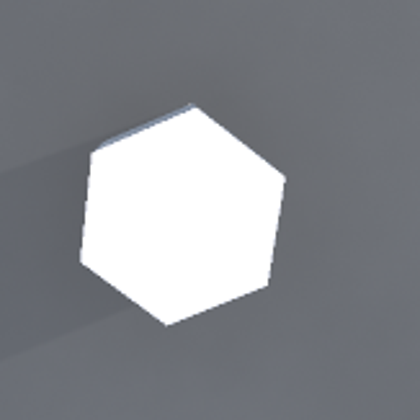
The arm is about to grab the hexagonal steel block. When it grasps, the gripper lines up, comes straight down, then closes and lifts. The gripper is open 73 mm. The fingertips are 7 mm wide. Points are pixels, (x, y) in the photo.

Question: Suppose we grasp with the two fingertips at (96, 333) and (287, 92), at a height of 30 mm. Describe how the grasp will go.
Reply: It's held firmly, and lifts cleanly.
